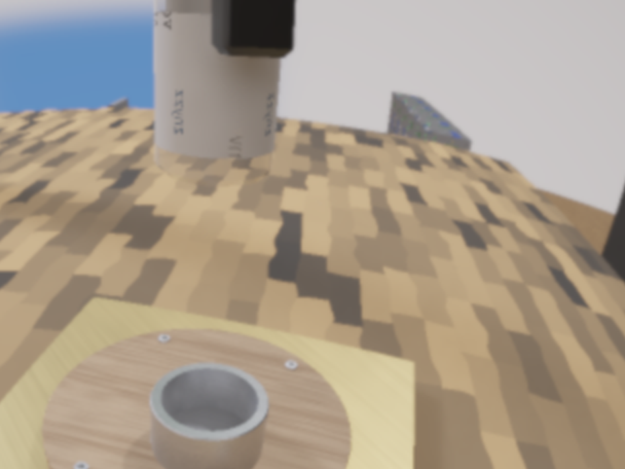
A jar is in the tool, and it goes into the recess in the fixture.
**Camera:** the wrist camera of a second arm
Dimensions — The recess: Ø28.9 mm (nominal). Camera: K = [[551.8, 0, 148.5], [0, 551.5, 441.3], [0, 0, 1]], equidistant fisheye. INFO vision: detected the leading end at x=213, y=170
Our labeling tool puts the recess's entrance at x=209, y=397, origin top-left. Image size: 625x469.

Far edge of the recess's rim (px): x=211, y=368
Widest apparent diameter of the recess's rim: 98 px
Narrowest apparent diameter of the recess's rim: 63 px
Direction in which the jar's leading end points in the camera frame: [0.01, 0.69, 0.72]
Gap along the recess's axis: 0.0663 m
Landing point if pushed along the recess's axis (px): x=205, y=389
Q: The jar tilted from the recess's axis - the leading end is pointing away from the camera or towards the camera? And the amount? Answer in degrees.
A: Away, 2°
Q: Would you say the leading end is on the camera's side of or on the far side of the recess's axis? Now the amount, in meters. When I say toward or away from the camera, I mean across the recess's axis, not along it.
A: Far side, 0.0036 m
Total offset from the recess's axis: 0.0039 m
